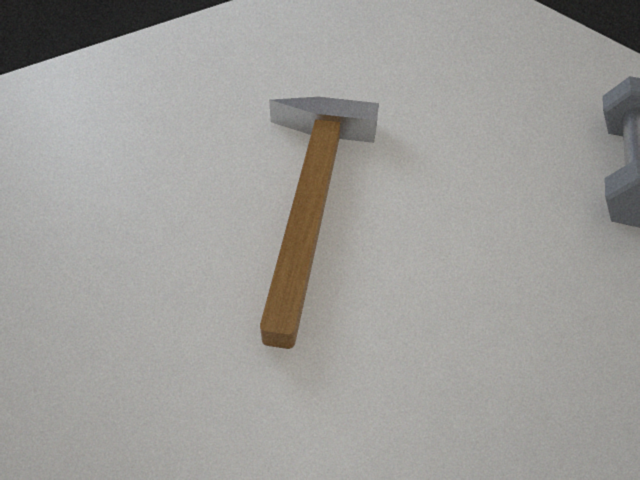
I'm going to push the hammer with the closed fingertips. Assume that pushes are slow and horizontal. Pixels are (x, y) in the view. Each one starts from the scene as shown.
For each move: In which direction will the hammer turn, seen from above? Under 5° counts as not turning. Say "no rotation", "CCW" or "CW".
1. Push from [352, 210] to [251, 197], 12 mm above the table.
CW
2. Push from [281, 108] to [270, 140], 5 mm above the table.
CCW
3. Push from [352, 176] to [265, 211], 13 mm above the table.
CW
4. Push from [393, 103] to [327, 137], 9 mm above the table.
CW
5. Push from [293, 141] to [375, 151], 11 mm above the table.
CCW
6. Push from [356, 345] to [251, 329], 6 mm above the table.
CW
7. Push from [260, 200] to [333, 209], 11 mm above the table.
CCW
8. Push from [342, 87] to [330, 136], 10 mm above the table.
no rotation
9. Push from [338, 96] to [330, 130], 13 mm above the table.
no rotation
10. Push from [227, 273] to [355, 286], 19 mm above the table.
CCW
